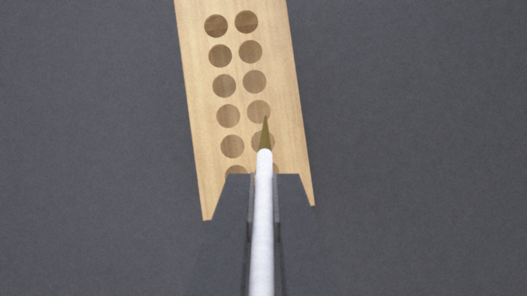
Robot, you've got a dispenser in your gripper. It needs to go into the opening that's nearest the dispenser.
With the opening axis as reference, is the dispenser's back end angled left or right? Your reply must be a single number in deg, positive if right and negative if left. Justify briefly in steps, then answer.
Bottom at (265, 116)
50 mm back along its center line: (264, 174)
If it were straight, that would be at (266, 97)
The difference has a component of 2.3 px left
At about 3.2 px/mm, that's 2.3 / 3.2 = 0.7 mm
Its back end leans asin(0.7 / 50) = 1° that way, so its bottom points right
Answer: -1
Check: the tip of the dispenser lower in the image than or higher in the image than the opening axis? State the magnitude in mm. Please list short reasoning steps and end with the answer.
Bottom at (265, 116), opening at (258, 111)
Gap along the axis ≈ 8.4 mm
Pushed straight in, it lands at (265, 118)
Its miss has a component of 6.8 px toward the bottom of the picture
Scale that way ≈ 2.13 px/mm
Offset = 6.8 / 2.13 = 3.2 mm
Answer: Lower, 3.2 mm
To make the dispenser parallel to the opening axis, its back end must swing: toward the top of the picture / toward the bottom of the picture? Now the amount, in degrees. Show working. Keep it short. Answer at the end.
Bottom at (265, 116)
50 mm back along its center line: (264, 174)
If it were straight, that would be at (266, 97)
The difference has a component of 76.4 px toward the bottom of the picture
At about 3.19 px/mm, that's 76.4 / 3.19 = 23.9 mm
Its back end leans asin(23.9 / 50) = 29° that way, so its bottom points toward the top of the picture
Answer: Up, 29°
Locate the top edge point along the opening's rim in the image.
(258, 99)
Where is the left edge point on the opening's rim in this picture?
(246, 111)
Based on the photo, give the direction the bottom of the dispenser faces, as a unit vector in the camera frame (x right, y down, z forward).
[0.01, -0.45, 0.89]
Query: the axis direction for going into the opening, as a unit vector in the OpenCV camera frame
[0.00, 0.03, 1.00]
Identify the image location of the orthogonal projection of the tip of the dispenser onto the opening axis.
(258, 109)
